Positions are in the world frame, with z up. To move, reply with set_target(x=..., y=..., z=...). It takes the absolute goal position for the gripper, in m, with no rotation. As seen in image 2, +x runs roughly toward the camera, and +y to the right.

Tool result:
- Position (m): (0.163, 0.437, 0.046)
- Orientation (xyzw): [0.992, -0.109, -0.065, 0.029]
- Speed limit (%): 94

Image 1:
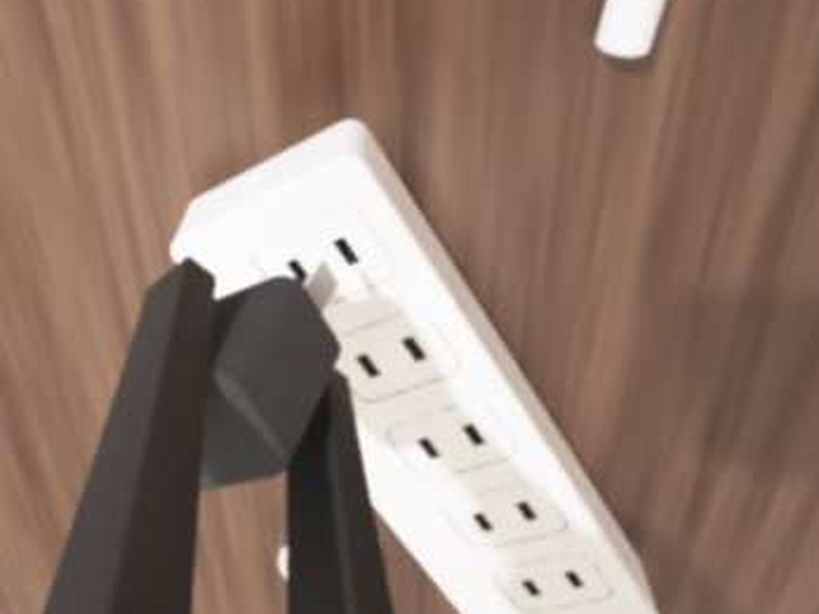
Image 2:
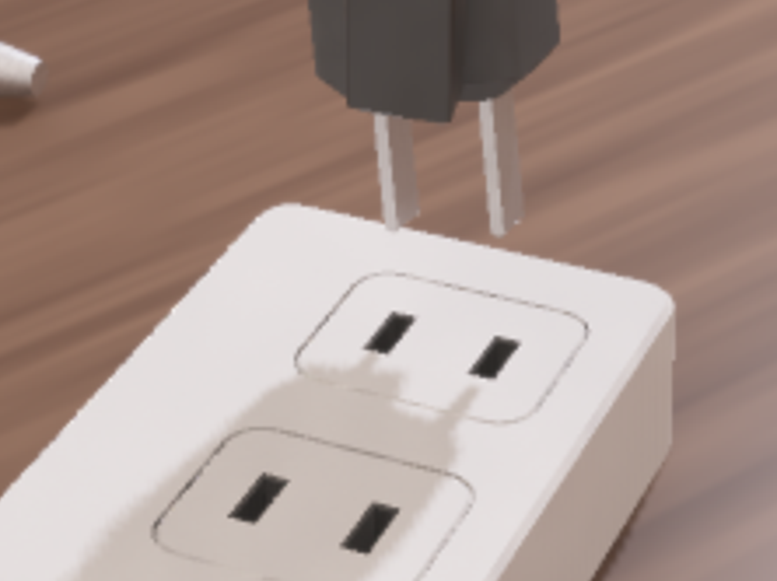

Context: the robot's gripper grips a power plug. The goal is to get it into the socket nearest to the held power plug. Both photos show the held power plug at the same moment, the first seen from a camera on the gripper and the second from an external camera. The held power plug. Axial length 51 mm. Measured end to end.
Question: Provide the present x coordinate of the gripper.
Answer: 0.163
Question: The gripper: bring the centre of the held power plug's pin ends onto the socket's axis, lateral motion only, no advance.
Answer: set_target(x=0.168, y=0.435, z=0.046)
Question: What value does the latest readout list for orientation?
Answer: [0.992, -0.109, -0.065, 0.029]
